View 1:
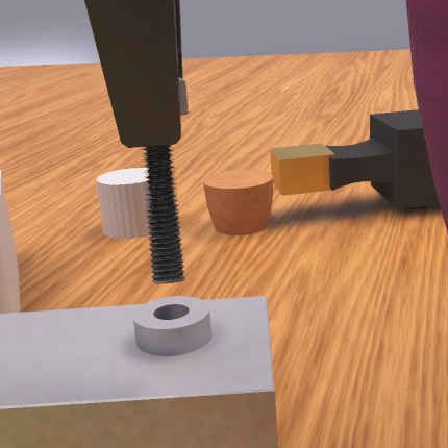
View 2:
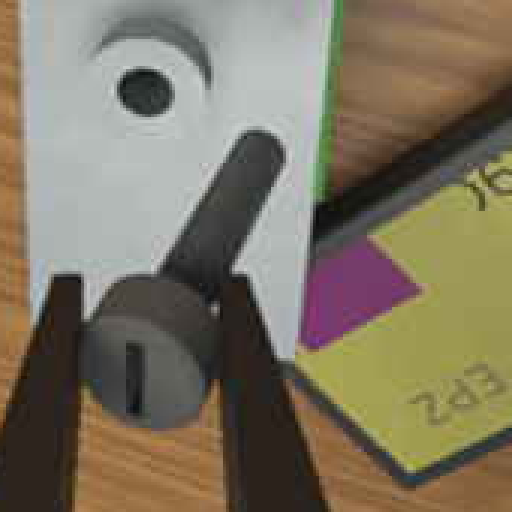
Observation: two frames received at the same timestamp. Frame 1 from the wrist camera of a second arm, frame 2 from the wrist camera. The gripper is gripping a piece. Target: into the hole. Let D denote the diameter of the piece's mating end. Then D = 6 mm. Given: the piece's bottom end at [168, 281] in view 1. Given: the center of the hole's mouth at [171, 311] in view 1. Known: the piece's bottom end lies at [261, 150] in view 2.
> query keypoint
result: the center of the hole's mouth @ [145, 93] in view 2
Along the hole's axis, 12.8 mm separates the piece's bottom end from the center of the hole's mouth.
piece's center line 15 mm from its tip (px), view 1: [161, 195]
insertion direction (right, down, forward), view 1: [0.07, 0.94, 0.34]
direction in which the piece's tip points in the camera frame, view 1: [0.07, 0.99, 0.11]
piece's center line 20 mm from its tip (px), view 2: [198, 265]
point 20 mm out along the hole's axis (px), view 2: [113, 190]
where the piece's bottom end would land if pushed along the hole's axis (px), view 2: [267, 90]
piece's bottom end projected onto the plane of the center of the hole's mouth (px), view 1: [176, 346]
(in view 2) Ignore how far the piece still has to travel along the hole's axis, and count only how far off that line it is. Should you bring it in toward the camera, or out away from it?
Out away from it
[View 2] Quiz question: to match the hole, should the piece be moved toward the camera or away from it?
Away from it
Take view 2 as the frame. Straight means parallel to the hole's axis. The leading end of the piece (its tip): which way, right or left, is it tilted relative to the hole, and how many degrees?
Right, 13°
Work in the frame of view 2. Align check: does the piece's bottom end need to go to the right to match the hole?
no
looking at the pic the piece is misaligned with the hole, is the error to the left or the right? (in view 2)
to the right
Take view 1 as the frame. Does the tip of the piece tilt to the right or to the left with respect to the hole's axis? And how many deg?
2 degrees left
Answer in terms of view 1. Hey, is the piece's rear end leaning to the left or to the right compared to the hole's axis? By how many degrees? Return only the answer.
2 degrees right
